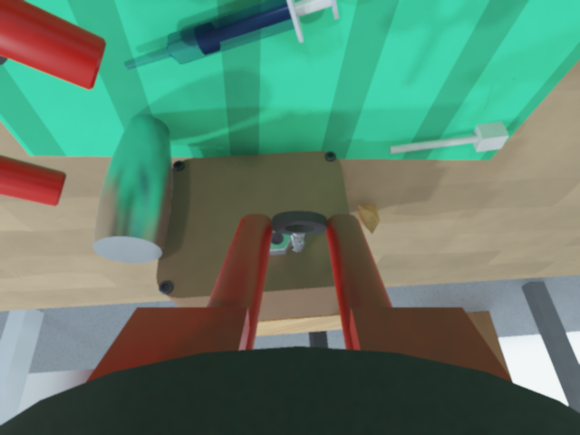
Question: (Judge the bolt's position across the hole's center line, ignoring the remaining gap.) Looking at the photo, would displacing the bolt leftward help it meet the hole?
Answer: Yes
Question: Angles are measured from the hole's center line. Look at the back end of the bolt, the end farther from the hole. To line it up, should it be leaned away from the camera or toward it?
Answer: Away
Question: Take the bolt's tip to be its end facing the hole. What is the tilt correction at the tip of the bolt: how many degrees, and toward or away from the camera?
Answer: 13° toward the camera
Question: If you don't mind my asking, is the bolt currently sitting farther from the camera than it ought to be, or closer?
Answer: closer
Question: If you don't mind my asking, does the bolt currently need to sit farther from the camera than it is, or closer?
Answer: farther
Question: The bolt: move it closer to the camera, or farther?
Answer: Farther
